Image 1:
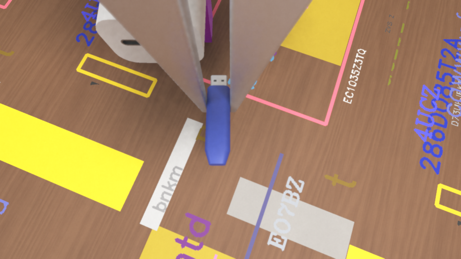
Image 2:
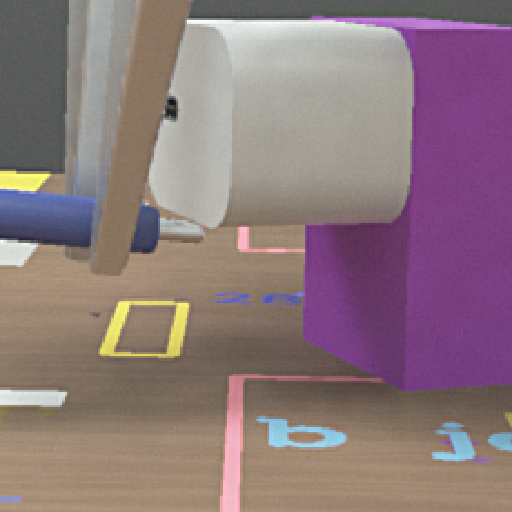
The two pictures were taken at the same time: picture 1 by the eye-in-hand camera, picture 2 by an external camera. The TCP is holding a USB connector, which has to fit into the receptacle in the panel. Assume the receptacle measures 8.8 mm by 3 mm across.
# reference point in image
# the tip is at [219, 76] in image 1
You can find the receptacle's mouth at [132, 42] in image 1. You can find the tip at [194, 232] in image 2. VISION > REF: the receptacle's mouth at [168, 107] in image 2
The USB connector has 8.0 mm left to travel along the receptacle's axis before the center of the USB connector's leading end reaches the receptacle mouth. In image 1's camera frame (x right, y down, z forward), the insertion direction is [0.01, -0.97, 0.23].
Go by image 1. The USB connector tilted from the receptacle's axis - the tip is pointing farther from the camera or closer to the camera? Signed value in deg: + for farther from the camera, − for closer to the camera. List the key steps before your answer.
If it were straight, the USB connector would be seen about 63° from end-on
It's seen about 56° from end-on
Its back end leans 63 - 56 = 7° closer to the camera, so its tip points farther from the camera
So: +7

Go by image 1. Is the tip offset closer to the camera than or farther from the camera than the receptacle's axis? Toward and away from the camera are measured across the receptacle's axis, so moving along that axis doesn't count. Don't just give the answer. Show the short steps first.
Image 1: tip at [219, 76], receptacle at [132, 42]
Image 2: tip at [194, 232], receptacle at [168, 107]
Let g be the gap along the axis, d the offset away from image 1's camera, and s the offset to the right in image 1
s ≈ 39.5 mm
In image 1 it looks 5.3 mm out along the axis: 0.85 g + 0.51 d - 0.11 s = 5.3
In image 2 it looks 18.2 mm across the axis (down is positive): 0.94 d + 0.33 s = 18.2
Solving: g = 8.1 mm, d = 5.5 mm
So: farther

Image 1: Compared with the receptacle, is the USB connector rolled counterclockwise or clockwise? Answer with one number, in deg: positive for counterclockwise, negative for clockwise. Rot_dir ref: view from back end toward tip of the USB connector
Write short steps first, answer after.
Across its tip, its midline runs from [210, 76] to [227, 76]
Matched to the receptacle, that would run from [210, 76] to [227, 76]
So it's rolled about 0°
So: 0

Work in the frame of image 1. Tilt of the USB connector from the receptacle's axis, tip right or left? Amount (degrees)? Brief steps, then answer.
Tip at [219, 76]
30 mm back along its center line: [217, 133]
If it were straight, that would be at [217, 136]
The difference has a component of 1.5 px left
At about 2.17 px/mm, that's 1.5 / 2.17 = 0.7 mm
Its back end leans asin(0.7 / 30) = 1° that way, so its tip points right
So: right, 1 degree

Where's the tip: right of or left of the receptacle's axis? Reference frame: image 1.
right

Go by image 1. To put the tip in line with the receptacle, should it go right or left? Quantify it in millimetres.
left, 39.5 mm
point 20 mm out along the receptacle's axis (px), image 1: [127, 85]
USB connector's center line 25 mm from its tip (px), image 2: [28, 216]
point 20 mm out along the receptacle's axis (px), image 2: [50, 108]
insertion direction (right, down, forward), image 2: [0.94, -0.02, 0.34]
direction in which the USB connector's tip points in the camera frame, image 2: [0.93, 0.09, 0.36]
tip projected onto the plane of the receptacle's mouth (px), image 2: [245, 230]
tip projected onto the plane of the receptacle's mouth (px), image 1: [219, 61]
